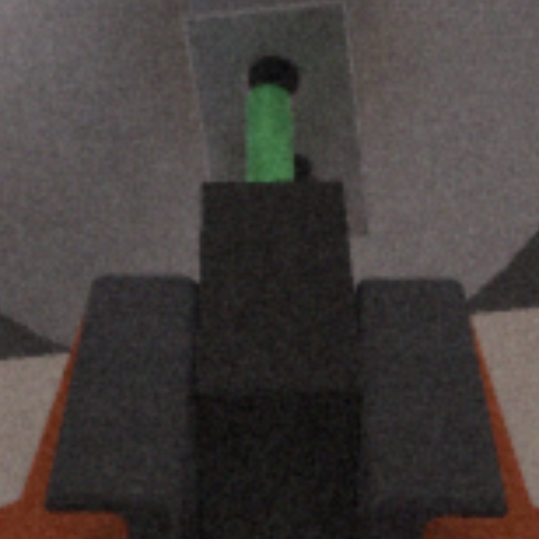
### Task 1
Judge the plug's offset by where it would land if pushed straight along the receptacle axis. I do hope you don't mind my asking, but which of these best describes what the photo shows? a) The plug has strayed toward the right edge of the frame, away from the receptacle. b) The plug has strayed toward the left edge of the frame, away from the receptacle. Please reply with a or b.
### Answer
b
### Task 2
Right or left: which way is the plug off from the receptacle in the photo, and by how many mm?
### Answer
Left, 1.3 mm
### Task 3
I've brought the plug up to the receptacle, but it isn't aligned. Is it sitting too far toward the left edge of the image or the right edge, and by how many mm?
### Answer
The left edge, 1.3 mm
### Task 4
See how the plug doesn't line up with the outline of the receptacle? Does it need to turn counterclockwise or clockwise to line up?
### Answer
counterclockwise
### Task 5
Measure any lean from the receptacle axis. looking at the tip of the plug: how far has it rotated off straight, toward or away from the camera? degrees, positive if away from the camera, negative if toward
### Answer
-9°
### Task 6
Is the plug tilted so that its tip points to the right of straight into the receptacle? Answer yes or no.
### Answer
no
